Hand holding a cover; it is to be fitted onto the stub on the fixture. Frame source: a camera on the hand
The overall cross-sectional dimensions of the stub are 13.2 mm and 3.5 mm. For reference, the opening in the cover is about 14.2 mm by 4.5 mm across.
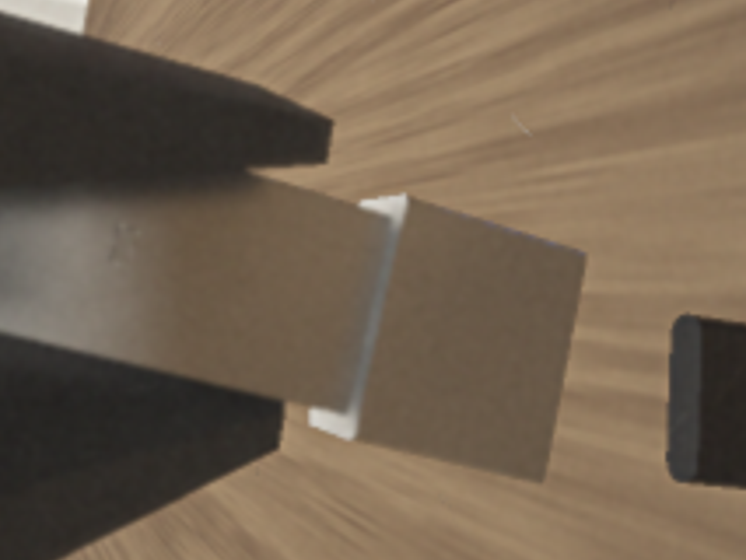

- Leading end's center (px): (536,362)
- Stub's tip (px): (683,397)
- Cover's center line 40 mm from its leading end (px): (52,229)
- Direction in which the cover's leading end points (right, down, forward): [0.92, 0.28, 0.27]
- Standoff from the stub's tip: 0.0107 m
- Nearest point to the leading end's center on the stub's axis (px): (566,381)
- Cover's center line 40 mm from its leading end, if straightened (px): (36,294)
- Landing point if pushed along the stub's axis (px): (649,377)
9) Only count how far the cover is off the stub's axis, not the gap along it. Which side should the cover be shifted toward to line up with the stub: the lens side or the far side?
the lens side
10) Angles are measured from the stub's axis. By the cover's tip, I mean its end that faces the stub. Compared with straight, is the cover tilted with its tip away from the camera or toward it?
It's tilted with its tip away from the camera.
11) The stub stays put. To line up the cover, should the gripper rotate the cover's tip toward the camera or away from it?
Rotate the tip 2° toward the camera.
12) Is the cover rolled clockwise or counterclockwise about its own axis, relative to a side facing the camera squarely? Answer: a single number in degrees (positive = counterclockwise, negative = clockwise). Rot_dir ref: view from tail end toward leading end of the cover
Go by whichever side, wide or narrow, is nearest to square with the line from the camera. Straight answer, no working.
4
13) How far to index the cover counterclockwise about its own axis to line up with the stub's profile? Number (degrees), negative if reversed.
3
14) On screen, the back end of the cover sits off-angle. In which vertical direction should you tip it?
Down
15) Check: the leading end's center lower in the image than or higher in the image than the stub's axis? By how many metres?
Higher, 0.0012 m
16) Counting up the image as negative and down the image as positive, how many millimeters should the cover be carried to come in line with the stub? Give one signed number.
+1.2 mm
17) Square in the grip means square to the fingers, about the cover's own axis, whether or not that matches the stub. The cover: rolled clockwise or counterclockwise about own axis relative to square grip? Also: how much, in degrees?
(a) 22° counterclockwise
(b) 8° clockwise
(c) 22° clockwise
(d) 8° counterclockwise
a
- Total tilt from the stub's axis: 7°
